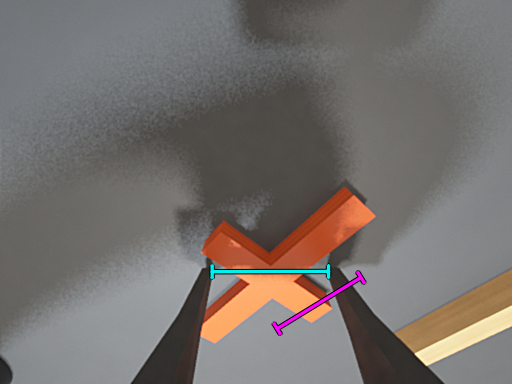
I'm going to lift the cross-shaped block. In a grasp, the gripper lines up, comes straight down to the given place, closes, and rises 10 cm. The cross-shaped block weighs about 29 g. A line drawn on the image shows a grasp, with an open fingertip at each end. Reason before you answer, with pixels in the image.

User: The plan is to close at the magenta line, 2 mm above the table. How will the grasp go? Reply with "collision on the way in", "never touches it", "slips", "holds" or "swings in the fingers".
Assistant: Open fingertips: [277, 328] and [360, 277]
Way in: clear.
The fingers overlap it by 8 mm from their tips.
Width at the pads: 16 mm
Once gripped, the pads press on it head-on.
Weight: about 29 g
Center of mass: [270, 275], 40 mm horizontally from the middle of where it's gripped
The pads can hold that.
Answer: holds
